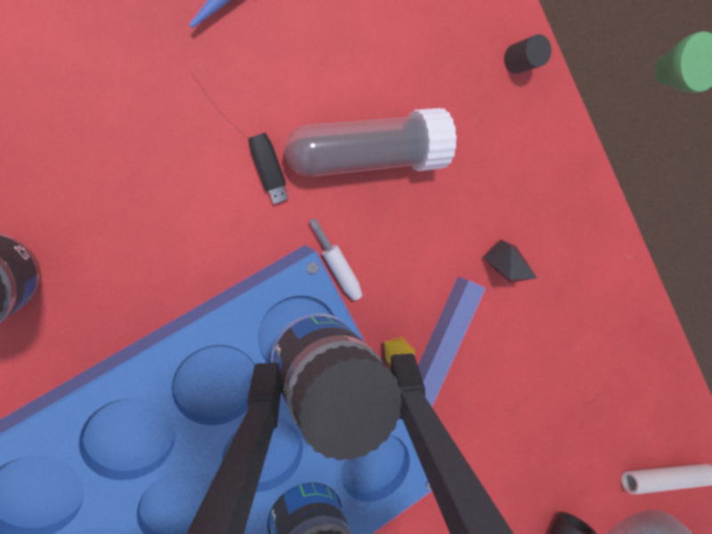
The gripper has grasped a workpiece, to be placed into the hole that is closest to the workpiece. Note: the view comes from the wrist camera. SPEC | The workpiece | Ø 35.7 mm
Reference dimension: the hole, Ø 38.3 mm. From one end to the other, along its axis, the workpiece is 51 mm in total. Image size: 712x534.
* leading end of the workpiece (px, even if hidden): (313, 354)
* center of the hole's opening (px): (298, 335)
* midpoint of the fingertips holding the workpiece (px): (335, 373)
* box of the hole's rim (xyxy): [258, 295, 337, 374]
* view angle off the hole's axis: 22 deg
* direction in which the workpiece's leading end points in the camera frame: [-0.31, -0.16, 0.94]
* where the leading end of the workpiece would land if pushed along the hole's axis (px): (298, 332)
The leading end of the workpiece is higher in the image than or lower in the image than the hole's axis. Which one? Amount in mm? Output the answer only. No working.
higher, 1 mm
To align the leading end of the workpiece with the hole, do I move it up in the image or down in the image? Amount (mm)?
down, 1 mm
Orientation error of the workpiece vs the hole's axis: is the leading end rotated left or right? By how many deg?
0 deg
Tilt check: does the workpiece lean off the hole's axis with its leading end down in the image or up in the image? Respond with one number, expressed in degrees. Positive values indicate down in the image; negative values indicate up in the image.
0
